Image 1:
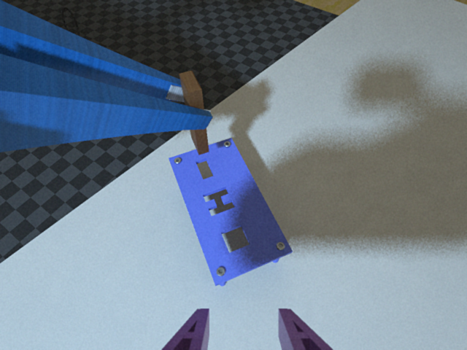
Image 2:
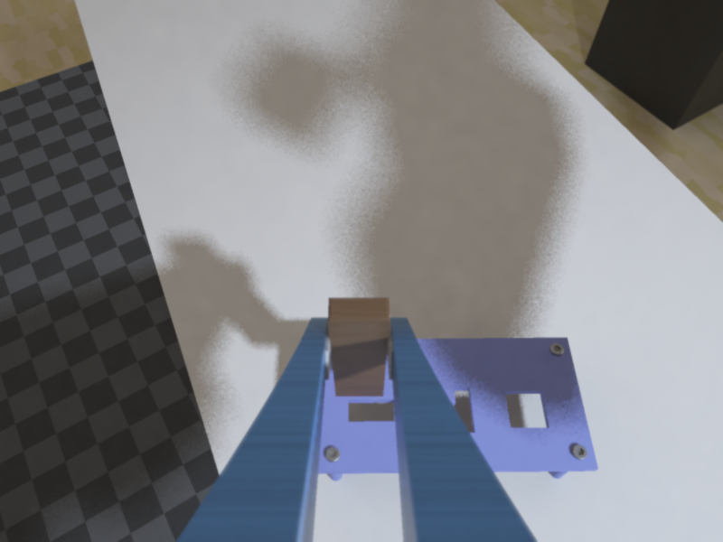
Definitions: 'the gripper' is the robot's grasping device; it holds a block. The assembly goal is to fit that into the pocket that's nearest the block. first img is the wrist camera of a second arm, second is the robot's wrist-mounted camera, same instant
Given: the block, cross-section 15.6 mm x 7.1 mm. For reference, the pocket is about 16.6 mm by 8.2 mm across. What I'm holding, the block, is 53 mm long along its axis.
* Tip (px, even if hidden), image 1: (200, 145)
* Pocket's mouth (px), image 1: (204, 168)
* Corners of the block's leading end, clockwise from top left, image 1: (192, 139), (201, 136), (208, 152), (199, 154)
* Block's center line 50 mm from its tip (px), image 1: (190, 84)
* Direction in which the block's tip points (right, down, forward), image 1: [0.00, 0.54, 0.84]
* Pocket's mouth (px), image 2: (371, 410)
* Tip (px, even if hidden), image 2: (359, 387)
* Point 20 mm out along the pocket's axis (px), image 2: (372, 389)
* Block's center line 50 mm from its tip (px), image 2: (358, 313)
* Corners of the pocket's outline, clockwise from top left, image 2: (348, 399), (393, 399), (394, 421), (348, 421)
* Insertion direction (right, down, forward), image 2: [0.00, 0.55, 0.84]
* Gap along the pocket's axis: 21 mm
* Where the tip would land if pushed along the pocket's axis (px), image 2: (359, 409)
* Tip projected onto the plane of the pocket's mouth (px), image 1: (203, 163)
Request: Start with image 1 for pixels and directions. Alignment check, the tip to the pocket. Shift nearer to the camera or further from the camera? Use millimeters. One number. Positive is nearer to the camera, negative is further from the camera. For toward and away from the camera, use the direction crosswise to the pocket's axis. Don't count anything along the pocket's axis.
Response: 4
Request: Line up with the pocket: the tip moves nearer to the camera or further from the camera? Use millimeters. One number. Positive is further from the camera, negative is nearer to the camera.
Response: -4
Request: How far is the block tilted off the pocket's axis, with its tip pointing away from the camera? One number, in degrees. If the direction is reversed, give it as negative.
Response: 0
